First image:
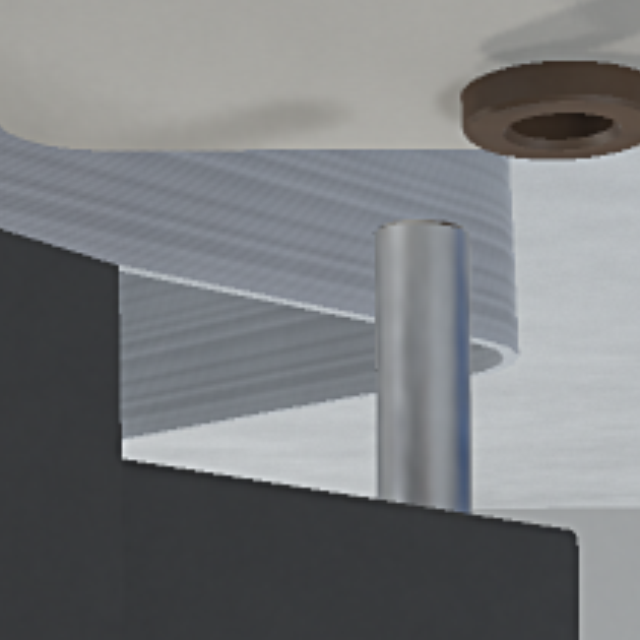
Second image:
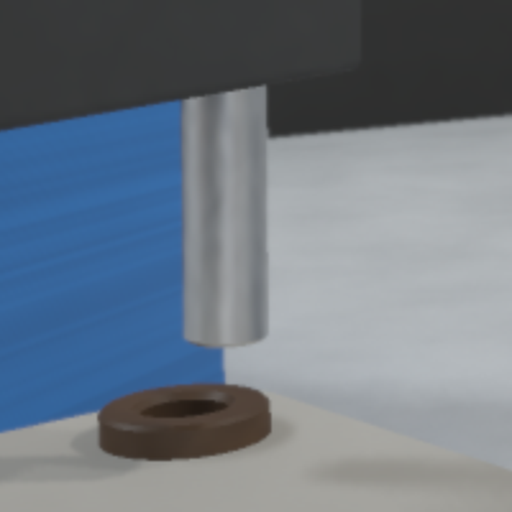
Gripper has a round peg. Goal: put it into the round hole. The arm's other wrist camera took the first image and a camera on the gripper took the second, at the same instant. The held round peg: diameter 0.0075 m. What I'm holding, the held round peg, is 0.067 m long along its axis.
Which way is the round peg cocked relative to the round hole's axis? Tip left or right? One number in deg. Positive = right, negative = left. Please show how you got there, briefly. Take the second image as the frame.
Tip at (226, 338)
10 mm back along its center line: (224, 225)
If it were straight, that would be at (220, 224)
The difference has a component of 4.3 px right
At about 11.56 px/mm, that's 4.3 / 11.56 = 0.4 mm
Its back end leans asin(0.4 / 10) = 2° that way, so its tip points left
=> -2

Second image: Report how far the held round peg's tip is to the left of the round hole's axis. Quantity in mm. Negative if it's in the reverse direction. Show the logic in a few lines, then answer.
Tip at (226, 338), round hole at (184, 403)
Gap along the axis ≈ 8.2 mm
Pushed straight in, it lands at (230, 431)
Its miss has a component of 45.0 px right
Scale that way ≈ 11.18 px/mm
Offset = 45.0 / 11.18 = 4.0 mm
=> -4.0

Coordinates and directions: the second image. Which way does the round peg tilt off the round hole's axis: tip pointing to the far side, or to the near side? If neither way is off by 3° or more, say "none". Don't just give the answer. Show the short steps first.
Tip at (226, 338)
10 mm back along its center line: (224, 225)
If it were straight, that would be at (220, 224)
The difference has a component of 0.4 px to the near side
At about 1.67 px/mm, that's 0.4 / 1.67 = 0.2 mm
Its back end leans asin(0.2 / 10) = 1° that way, so its tip points to the far side
=> none

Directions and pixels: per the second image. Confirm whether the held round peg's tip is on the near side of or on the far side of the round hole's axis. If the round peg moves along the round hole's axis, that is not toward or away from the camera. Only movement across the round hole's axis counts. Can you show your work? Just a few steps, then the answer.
The second image: tip at (226, 338), round hole at (184, 403)
The first image: tip at (422, 229), round hole at (562, 132)
Let g be the gap along the axis, d the offset away from the second image's camera, and s the offset to the right in the second image
s ≈ 4.0 mm
In the second image it looks 5.2 mm out along the axis: 0.97 g + 0.24 d = 5.2
In the first image it looks -11.3 mm across the axis (right is positive): 0.81 d - 0.59 s = -11.3
Solving: g = 8.1 mm, d = -11.0 mm
=> near side
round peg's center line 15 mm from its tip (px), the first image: (424, 422)
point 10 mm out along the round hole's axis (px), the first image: (568, 257)
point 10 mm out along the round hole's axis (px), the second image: (179, 297)
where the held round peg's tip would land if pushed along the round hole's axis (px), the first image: (417, 124)

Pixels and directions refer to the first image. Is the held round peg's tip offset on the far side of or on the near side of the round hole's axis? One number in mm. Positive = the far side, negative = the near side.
-2.8

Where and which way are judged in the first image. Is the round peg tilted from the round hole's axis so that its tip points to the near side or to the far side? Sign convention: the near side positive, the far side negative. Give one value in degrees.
+1

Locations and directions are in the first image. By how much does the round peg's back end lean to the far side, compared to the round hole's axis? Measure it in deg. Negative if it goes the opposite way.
+1
